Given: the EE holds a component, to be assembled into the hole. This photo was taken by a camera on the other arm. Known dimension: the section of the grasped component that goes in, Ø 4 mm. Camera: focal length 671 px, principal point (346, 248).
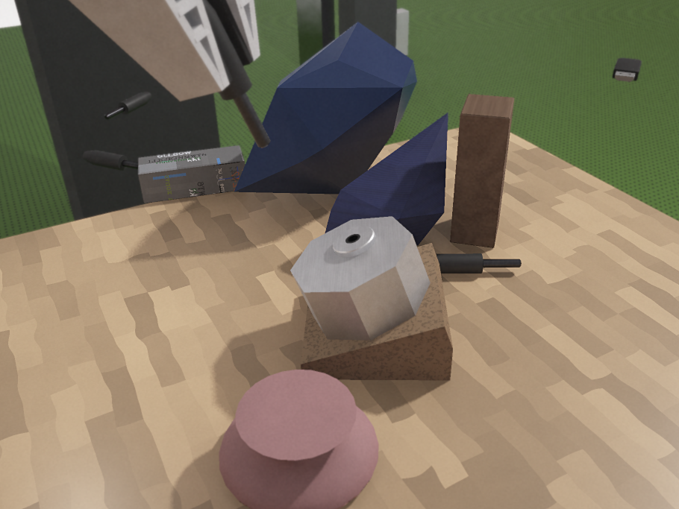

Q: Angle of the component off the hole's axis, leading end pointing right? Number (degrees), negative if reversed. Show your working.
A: Leading end at (265, 145)
10 mm back along its center line: (249, 115)
If it were straight, that would be at (250, 114)
The difference has a component of 1.2 px left
At about 3.56 px/mm, that's 1.2 / 3.56 = 0.3 mm
Its tail end leans asin(0.3 / 10) = 2° that way, so its leading end points right
So: 2

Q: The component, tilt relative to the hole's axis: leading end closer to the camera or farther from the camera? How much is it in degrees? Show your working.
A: Leading end at (265, 145)
10 mm back along its center line: (249, 115)
If it were straight, that would be at (250, 114)
The difference has a component of 1.0 px closer to the camera
At about 1.06 px/mm, that's 1.0 / 1.06 = 0.9 mm
Its tail end leans asin(0.9 / 10) = 5° that way, so its leading end points farther from the camera
So: 5 degrees farther

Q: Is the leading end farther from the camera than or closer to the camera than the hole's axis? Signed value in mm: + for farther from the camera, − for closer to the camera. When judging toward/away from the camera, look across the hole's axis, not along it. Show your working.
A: Leading end at (265, 145), hole at (352, 238)
Gap along the axis ≈ 62.1 mm
Pushed straight in, it lands at (340, 305)
Its miss has a component of 55.9 px closer to the camera
Scale that way ≈ 1.47 px/mm
Offset = 55.9 / 1.47 = 38.0 mm
So: -38.0

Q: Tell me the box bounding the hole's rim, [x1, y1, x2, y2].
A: [347, 235, 358, 242]

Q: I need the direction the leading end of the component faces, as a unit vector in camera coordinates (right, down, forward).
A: [0.36, 0.73, 0.58]

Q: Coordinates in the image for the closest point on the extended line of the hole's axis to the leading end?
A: (290, 92)

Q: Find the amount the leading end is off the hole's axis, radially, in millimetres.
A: 40.5
